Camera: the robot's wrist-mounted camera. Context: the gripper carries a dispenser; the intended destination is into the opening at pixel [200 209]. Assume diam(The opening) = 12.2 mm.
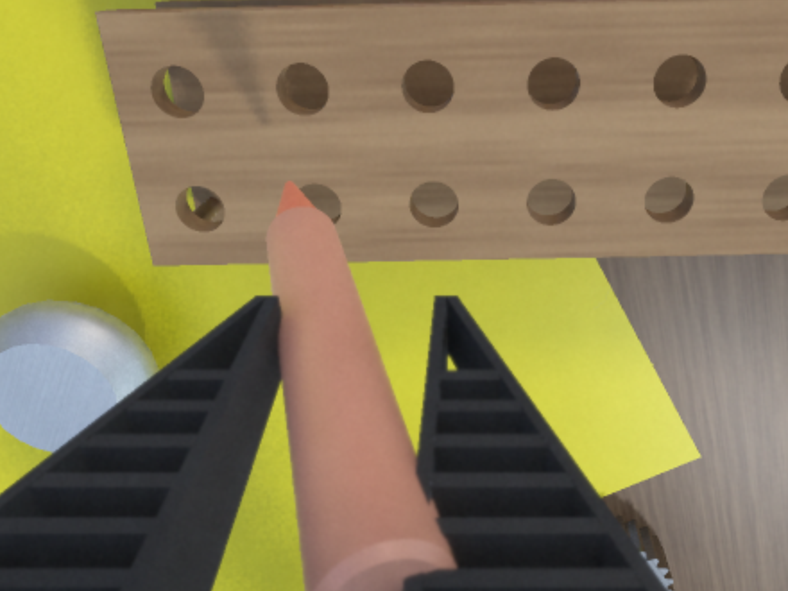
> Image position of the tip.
(289, 185)
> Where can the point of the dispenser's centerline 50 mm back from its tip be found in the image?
(312, 284)
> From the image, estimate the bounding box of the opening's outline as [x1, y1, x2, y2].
[175, 186, 224, 231]
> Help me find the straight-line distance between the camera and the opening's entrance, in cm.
18.1 cm
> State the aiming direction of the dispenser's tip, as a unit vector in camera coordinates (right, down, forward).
[-0.32, -0.37, 0.87]
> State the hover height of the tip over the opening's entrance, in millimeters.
13 mm
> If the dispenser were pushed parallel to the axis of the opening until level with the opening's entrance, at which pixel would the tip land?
(304, 168)
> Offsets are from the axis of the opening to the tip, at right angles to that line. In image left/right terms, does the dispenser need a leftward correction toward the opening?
Yes
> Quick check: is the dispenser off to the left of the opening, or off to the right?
It's off to the right.
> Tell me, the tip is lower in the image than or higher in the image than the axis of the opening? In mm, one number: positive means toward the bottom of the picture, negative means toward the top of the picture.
-11
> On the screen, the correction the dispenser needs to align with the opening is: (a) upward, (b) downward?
(b) downward
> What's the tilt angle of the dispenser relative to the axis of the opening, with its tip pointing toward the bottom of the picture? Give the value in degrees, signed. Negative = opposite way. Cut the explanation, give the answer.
0
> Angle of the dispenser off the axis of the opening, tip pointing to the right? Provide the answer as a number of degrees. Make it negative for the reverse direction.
-19
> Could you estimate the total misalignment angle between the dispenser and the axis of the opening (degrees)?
19°
